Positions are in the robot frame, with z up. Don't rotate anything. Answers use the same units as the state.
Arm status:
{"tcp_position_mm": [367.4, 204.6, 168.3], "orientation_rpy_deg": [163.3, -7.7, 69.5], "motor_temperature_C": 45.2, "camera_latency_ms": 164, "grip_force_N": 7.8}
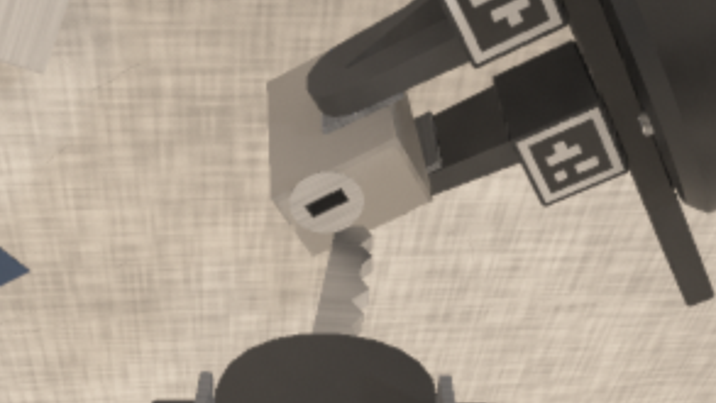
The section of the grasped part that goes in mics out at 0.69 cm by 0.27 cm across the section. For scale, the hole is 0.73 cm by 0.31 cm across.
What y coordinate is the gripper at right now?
204.6 mm
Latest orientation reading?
[163.3, -7.7, 69.5]
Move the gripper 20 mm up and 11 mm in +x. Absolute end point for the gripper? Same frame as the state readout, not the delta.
[378.4, 204.6, 188.3]
